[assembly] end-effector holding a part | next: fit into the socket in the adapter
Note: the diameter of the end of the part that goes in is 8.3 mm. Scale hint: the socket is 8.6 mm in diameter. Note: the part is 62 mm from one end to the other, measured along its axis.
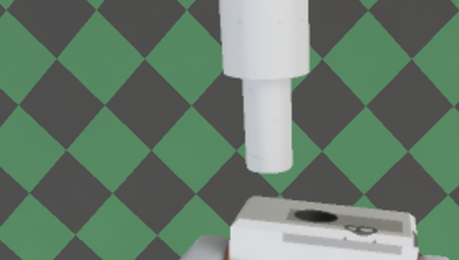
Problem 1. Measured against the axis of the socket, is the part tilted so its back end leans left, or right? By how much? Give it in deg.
5° left
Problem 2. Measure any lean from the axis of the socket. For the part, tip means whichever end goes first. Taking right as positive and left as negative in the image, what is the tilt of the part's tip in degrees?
5°
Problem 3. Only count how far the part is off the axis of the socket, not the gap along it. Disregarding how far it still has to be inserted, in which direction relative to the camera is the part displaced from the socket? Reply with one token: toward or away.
toward
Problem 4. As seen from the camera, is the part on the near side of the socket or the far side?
near
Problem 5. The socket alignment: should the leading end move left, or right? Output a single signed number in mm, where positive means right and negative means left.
+9
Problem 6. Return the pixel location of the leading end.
(269, 166)
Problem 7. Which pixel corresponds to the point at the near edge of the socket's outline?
(316, 222)
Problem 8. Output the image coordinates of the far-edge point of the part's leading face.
(270, 160)
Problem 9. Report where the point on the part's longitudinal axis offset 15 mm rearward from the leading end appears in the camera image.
(266, 80)
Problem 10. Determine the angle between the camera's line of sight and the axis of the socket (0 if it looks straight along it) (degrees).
74
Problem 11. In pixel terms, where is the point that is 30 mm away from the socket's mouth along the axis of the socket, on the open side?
(331, 50)
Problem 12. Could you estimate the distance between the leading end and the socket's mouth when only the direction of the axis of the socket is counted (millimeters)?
10
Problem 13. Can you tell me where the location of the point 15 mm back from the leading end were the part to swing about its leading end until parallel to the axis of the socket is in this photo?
(274, 79)
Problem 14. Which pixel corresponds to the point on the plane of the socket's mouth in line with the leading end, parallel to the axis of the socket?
(266, 220)
